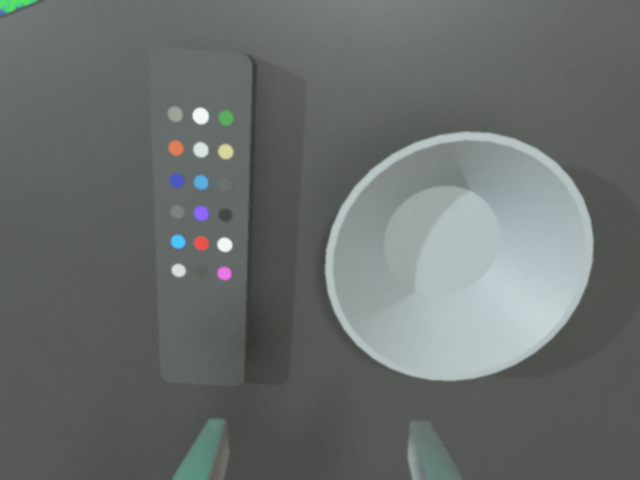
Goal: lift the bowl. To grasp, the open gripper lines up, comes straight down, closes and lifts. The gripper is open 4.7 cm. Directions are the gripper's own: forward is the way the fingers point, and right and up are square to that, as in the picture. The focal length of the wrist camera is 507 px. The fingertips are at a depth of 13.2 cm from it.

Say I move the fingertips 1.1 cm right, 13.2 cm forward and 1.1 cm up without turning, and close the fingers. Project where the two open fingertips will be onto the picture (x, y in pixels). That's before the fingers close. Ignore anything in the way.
[294, 235] and [388, 236]

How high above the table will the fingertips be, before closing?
2.5 cm

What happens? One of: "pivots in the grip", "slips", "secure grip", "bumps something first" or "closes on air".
pivots in the grip

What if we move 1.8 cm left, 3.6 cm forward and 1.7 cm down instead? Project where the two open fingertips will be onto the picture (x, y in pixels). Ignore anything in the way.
[194, 403] and [333, 404]

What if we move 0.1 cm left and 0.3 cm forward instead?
[226, 428] and [403, 429]

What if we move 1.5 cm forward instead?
[237, 399] and [400, 400]

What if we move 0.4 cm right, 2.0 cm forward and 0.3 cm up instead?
[253, 381] and [412, 382]
